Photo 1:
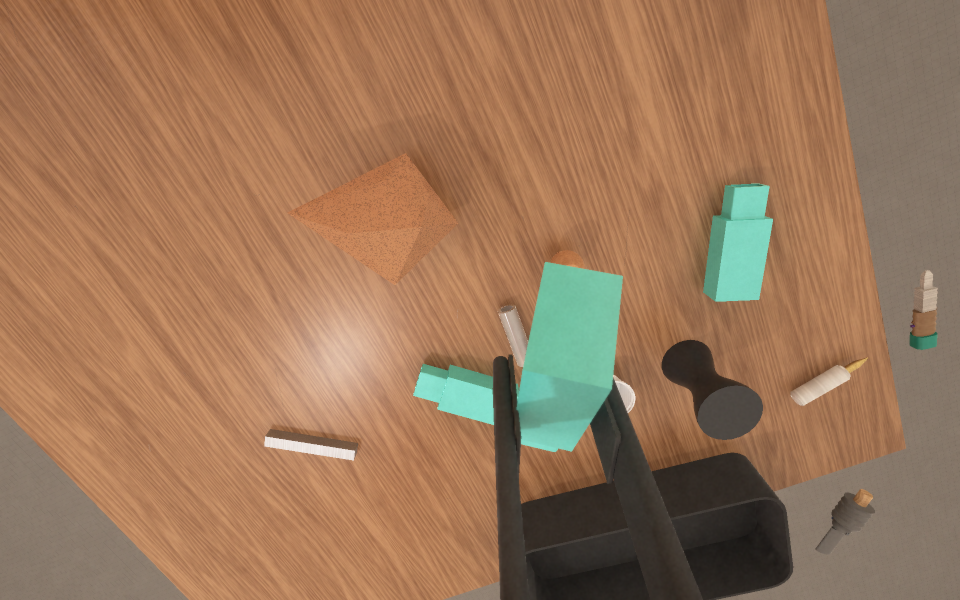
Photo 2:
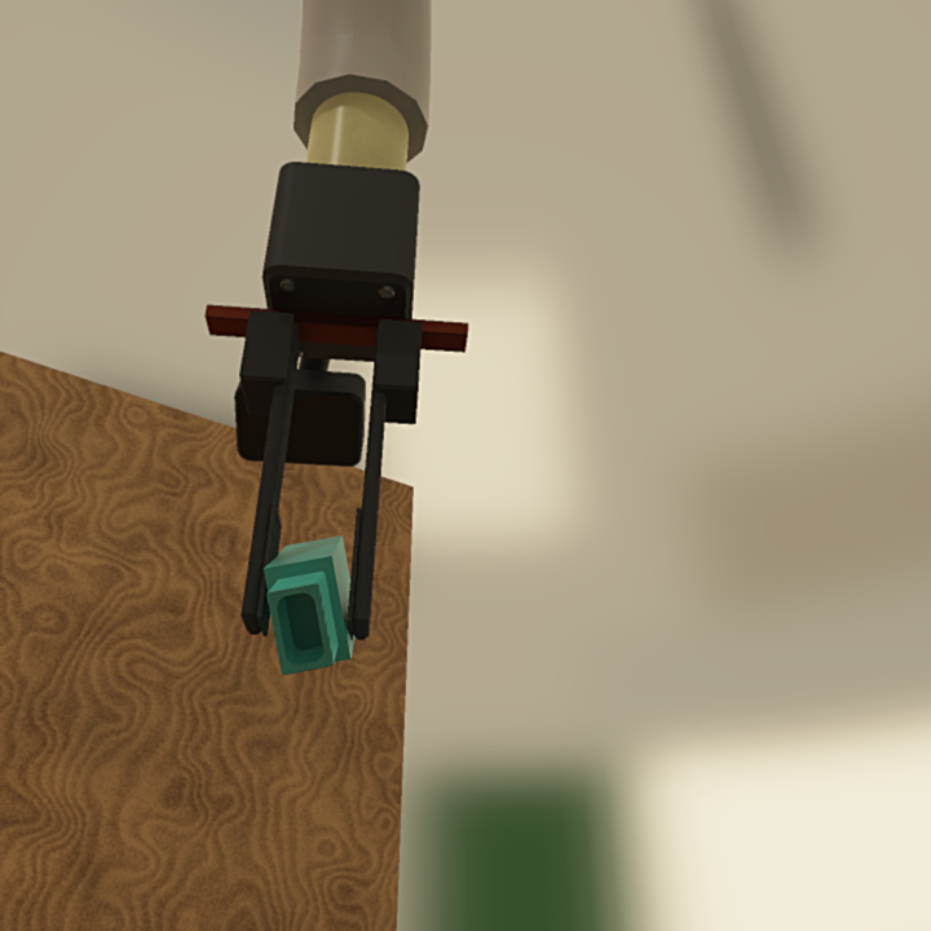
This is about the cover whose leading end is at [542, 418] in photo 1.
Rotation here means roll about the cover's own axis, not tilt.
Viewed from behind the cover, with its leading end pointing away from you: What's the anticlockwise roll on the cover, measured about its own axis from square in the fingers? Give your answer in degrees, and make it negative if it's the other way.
-13.6
